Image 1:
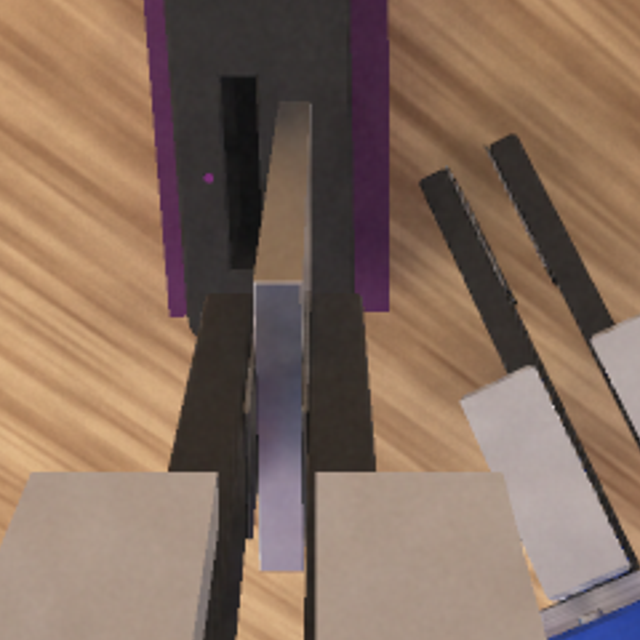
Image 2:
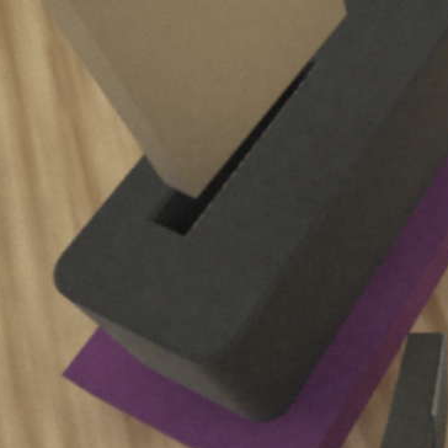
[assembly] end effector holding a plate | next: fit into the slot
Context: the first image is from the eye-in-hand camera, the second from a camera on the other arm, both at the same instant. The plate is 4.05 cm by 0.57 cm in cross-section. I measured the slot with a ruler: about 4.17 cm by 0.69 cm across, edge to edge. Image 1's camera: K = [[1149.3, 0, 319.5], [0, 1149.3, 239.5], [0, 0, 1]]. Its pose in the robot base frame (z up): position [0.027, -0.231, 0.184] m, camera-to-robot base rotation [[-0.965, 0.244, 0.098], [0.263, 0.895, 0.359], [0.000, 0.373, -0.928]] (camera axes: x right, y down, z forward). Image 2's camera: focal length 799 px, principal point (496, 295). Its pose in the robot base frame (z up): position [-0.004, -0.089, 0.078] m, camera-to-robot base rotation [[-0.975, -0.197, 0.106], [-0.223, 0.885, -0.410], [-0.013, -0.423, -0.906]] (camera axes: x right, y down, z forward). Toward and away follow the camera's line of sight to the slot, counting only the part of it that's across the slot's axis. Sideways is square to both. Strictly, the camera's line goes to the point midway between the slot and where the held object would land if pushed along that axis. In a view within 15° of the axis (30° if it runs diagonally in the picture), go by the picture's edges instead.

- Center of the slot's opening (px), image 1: (242, 176)
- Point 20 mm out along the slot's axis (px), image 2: (197, 59)
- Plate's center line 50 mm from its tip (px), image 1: (287, 316)
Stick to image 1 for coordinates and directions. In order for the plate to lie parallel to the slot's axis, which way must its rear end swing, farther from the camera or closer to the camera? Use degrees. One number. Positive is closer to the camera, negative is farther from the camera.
-1
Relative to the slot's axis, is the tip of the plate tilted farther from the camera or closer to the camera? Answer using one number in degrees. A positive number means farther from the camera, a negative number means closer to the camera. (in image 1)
1
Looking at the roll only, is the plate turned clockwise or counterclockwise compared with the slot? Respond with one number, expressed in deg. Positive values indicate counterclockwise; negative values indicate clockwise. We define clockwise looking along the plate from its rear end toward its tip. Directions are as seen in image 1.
-1
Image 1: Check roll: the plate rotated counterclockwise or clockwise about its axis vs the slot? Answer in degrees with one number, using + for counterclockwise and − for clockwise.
-1
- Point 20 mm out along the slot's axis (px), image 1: (236, 210)
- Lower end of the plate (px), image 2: (261, 94)
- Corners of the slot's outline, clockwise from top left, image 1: (220, 77), (255, 76), (264, 269), (231, 270)
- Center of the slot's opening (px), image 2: (237, 136)
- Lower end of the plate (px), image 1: (295, 205)
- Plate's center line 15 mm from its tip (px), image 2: (231, 23)
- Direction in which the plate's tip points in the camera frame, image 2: [0.01, 0.43, 0.90]
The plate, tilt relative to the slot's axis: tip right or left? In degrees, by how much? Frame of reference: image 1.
0 degrees
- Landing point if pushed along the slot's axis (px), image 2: (289, 159)
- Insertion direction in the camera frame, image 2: [0.01, 0.42, 0.91]
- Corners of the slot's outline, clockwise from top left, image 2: (284, 48), (315, 61), (183, 235), (150, 219)
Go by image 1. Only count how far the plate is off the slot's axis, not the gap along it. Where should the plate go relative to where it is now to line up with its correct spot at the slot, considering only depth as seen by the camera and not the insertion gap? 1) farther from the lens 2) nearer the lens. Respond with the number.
1
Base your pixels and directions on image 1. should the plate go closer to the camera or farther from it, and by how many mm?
farther from the camera, 1.7 mm
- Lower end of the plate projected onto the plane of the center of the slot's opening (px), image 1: (297, 175)
